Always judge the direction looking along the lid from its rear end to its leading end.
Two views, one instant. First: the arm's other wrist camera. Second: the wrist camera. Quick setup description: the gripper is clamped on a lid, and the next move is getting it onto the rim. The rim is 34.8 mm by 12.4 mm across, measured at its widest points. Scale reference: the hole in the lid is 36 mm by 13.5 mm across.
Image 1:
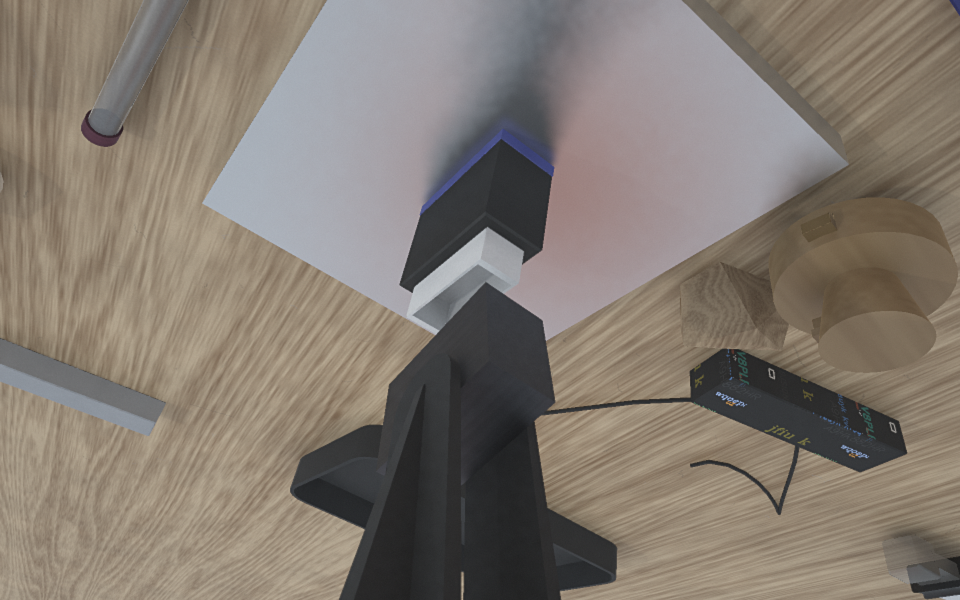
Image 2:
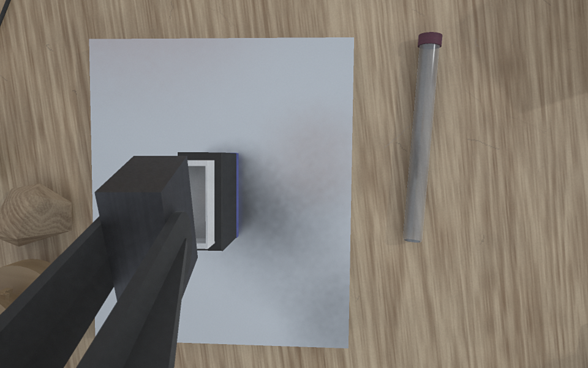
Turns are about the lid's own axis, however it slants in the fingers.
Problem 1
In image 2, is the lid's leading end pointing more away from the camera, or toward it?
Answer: away
